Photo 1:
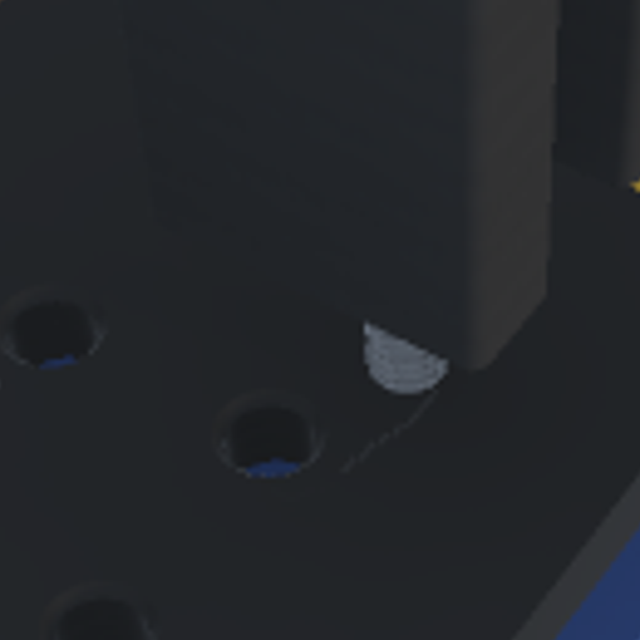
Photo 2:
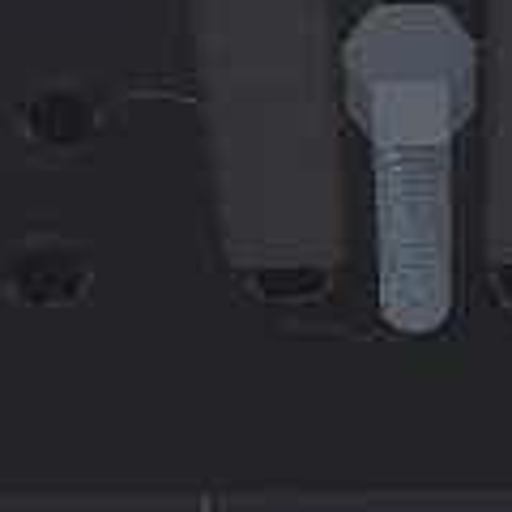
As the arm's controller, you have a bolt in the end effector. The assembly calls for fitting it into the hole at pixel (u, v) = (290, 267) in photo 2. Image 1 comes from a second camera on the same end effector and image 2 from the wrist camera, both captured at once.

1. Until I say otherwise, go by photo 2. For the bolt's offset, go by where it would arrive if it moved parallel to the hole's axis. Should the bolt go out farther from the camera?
Yes

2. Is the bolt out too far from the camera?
No

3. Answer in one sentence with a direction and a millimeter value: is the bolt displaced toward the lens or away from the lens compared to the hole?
It is displaced 4.6 mm toward the lens.

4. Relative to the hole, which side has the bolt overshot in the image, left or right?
Right
